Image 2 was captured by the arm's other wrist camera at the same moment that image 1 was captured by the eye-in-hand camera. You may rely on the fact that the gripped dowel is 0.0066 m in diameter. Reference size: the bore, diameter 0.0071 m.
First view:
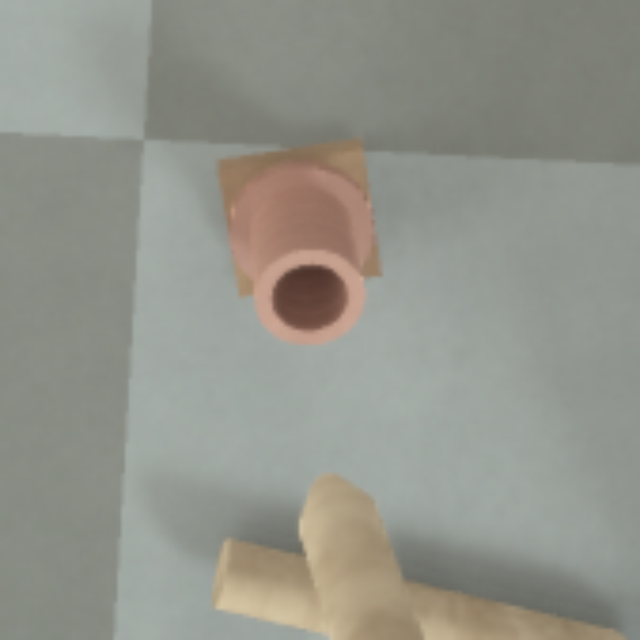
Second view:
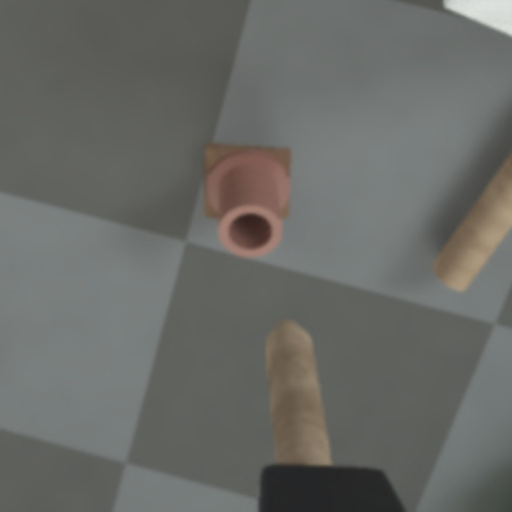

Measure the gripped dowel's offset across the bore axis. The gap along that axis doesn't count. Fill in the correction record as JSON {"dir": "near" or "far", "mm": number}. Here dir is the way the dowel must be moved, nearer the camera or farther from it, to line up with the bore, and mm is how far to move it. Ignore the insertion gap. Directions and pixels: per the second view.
{"dir": "near", "mm": 1}

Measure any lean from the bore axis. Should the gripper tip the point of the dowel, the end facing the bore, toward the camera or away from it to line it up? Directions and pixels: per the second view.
Toward the camera

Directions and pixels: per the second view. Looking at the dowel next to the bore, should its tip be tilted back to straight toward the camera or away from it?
Its tip should be tilted back toward the camera.

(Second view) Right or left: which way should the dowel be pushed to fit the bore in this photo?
It should be pushed to the left.

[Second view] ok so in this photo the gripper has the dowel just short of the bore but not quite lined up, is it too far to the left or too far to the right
too far to the right
